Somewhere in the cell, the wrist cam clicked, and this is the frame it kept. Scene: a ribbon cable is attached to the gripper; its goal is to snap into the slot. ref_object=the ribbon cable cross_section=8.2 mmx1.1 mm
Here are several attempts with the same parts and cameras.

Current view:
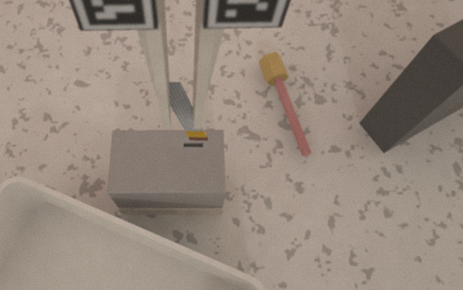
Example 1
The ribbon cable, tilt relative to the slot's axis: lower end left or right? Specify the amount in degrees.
right, 12 deg
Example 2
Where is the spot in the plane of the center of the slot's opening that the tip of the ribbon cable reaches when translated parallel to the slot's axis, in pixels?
[199, 146]
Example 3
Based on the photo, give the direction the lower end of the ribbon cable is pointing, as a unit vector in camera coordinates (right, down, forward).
[0.25, 0.41, 0.88]

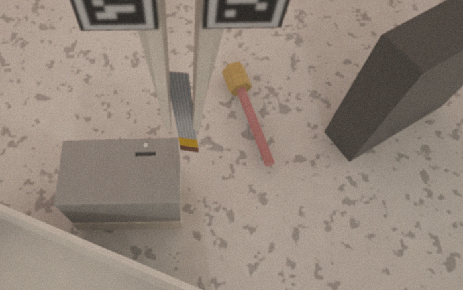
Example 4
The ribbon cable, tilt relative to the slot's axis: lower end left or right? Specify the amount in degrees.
right, 3 deg
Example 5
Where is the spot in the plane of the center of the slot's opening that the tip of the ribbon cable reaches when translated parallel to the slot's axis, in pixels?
[189, 151]
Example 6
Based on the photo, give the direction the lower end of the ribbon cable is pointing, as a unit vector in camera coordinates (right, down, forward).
[0.11, 0.58, 0.81]

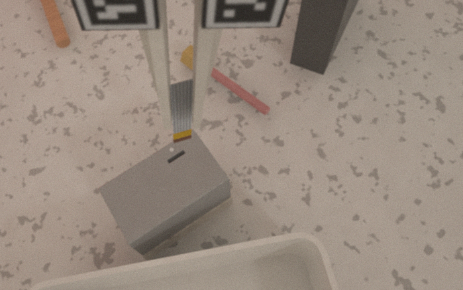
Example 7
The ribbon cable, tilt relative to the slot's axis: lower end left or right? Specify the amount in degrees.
left, 6 deg
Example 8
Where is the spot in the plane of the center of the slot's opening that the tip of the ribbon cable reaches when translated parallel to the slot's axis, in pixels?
[185, 148]
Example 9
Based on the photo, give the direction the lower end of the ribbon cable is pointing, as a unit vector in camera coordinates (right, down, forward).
[0.02, 0.42, 0.91]

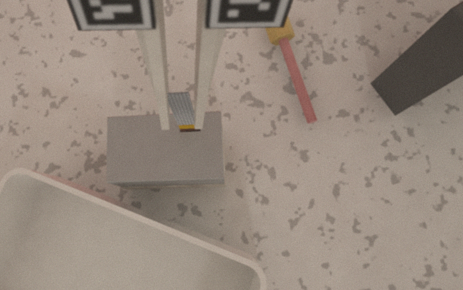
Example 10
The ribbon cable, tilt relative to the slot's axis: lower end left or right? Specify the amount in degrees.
0 deg
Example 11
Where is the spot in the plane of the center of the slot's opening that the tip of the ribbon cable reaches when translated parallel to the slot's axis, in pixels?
[189, 129]
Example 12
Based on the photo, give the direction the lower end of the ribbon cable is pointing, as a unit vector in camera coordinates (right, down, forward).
[0.12, 0.25, 0.96]

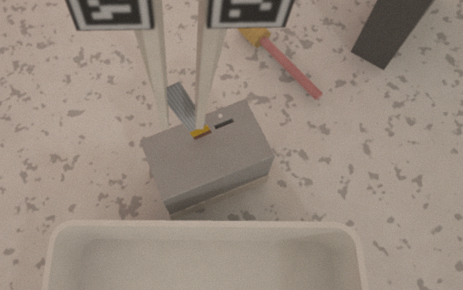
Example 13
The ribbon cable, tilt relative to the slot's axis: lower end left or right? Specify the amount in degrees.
right, 11 deg
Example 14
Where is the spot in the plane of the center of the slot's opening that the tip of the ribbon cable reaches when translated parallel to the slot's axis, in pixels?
[203, 137]
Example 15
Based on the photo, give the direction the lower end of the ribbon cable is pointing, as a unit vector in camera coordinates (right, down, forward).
[0.29, 0.35, 0.89]

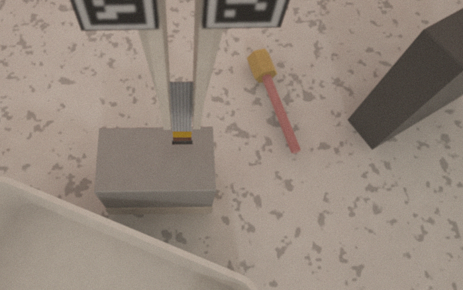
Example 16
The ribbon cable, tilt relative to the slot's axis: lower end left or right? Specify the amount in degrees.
0 deg
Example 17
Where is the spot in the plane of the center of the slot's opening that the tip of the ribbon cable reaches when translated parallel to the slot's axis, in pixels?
[182, 142]
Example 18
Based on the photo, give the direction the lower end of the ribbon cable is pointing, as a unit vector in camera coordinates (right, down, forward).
[0.02, 0.42, 0.91]

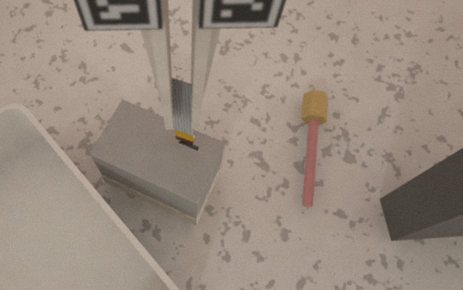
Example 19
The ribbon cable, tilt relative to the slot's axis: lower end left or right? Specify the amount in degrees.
right, 1 deg
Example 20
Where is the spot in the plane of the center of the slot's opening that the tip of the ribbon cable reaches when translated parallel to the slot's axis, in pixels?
[184, 141]
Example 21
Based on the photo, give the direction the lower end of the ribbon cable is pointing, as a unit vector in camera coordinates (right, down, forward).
[0.05, 0.44, 0.90]
